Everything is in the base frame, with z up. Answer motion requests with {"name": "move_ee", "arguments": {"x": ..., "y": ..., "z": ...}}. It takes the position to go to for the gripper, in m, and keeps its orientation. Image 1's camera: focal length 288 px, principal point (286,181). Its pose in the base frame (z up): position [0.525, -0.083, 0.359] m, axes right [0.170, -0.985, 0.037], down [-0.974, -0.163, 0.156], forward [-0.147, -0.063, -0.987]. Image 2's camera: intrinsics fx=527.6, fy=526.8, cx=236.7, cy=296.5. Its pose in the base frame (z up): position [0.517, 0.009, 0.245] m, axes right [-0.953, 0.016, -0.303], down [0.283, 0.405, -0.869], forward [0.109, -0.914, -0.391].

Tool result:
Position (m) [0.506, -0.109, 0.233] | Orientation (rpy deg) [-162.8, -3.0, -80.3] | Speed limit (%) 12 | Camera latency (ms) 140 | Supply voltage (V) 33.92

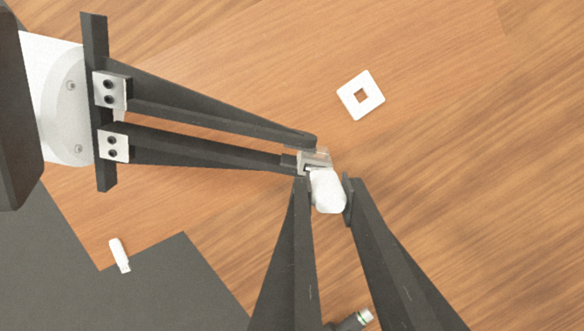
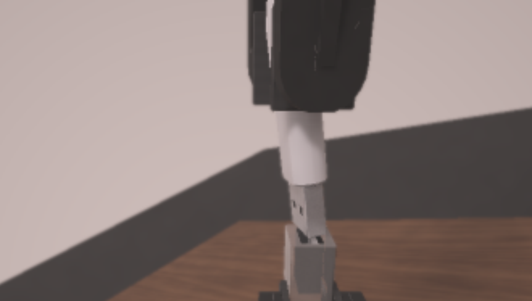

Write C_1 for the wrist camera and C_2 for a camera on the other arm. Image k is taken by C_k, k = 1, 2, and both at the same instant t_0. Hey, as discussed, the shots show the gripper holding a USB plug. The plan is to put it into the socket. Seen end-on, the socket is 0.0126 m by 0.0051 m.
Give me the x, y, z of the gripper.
[0.506, -0.109, 0.233]
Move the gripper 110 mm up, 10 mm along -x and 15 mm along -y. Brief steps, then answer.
Now at [0.506, -0.109, 0.233]
Move by [-0.010, -0.015, 0.110]
x: 0.506 - 0.010 = 0.496
y: -0.109 - 0.015 = -0.124
z: 0.233 + 0.110 = 0.343
So: {"name": "move_ee", "arguments": {"x": 0.496, "y": -0.124, "z": 0.343}}
